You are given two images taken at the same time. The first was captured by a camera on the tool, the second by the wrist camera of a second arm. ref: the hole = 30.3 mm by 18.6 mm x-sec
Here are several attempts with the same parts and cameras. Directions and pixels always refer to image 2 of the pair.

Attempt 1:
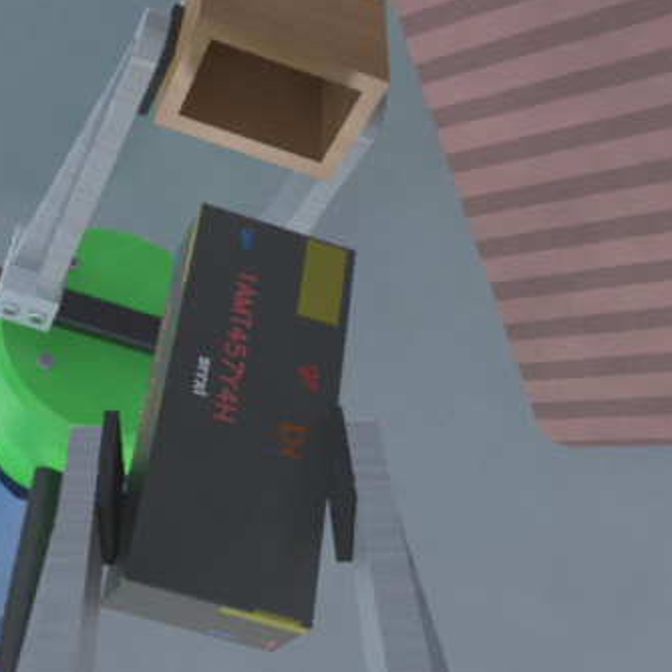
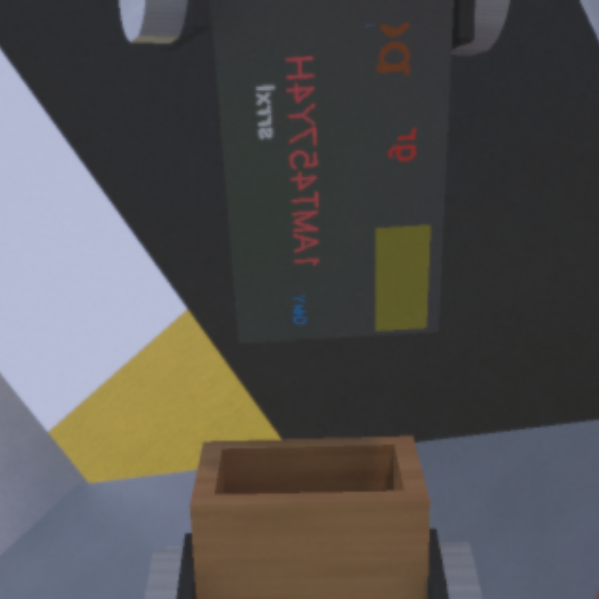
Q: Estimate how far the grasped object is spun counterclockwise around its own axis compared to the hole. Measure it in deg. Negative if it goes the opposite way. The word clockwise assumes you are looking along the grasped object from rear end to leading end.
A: 2.1
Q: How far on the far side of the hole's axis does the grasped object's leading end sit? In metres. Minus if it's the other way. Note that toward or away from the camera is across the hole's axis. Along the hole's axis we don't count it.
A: -0.009
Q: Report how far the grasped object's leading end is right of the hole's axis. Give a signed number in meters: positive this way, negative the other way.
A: 0.005
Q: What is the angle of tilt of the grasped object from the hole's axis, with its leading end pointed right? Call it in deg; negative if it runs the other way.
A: 0.6
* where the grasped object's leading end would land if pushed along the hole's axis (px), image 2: [336, 492]
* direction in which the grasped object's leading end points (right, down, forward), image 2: [0.07, 0.81, 0.58]

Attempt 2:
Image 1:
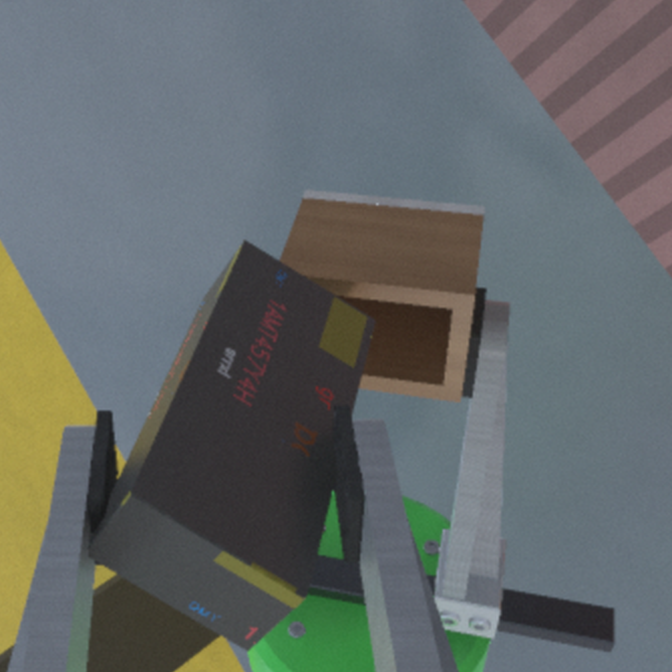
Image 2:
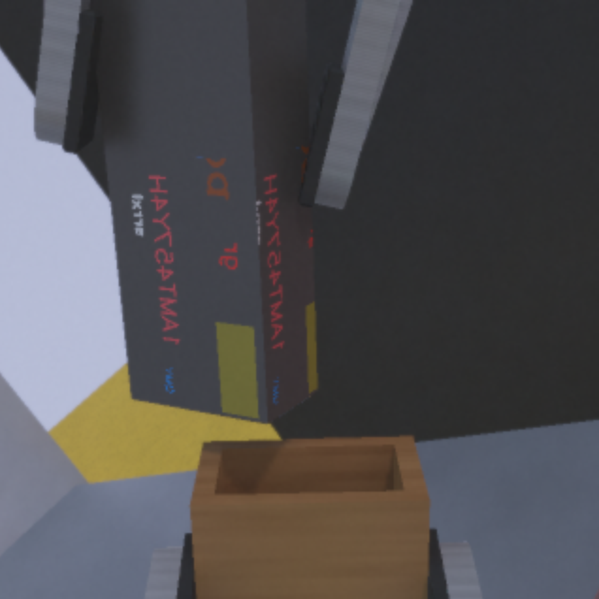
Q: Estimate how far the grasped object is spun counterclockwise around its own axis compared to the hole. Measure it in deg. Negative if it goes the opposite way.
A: -30.0
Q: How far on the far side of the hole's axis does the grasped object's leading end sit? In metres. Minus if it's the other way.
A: 0.012
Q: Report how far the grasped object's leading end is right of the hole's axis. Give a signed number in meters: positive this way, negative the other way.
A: -0.014
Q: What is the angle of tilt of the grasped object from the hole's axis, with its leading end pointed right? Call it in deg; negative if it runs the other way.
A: 0.6
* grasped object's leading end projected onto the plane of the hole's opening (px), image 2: [226, 444]
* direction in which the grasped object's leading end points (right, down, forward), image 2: [0.05, 0.92, 0.40]

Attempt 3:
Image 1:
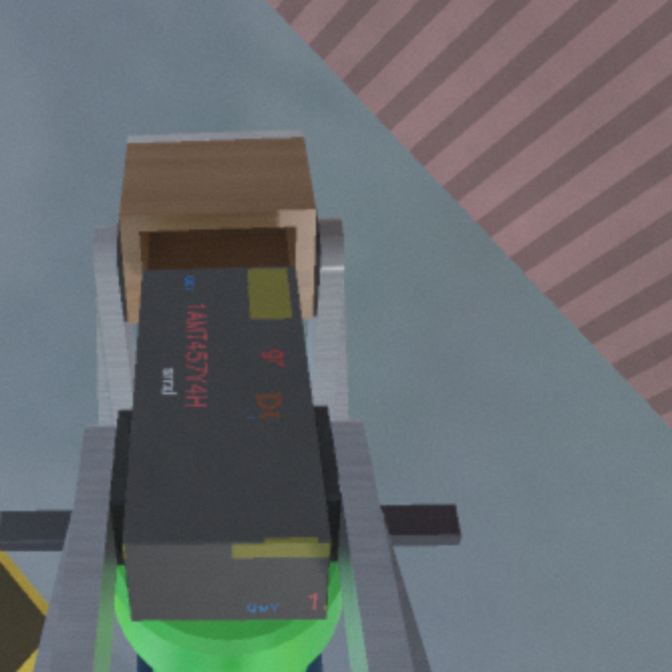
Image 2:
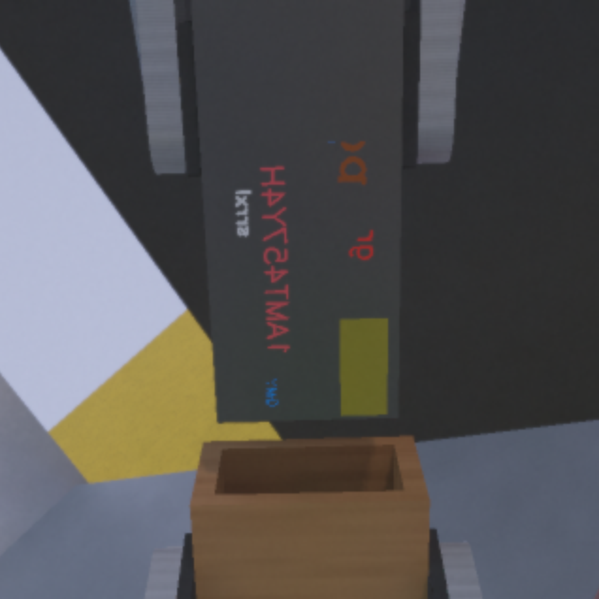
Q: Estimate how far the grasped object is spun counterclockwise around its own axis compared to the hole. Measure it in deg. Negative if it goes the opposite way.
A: 0.0
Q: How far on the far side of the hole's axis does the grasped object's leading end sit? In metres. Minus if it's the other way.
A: 0.000
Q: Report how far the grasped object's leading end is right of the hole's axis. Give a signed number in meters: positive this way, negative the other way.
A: 0.000
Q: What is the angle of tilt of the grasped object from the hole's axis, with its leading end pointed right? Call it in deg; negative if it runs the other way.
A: 0.0
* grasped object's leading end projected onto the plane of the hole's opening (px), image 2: [308, 468]
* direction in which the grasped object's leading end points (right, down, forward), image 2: [0.04, 0.92, 0.40]
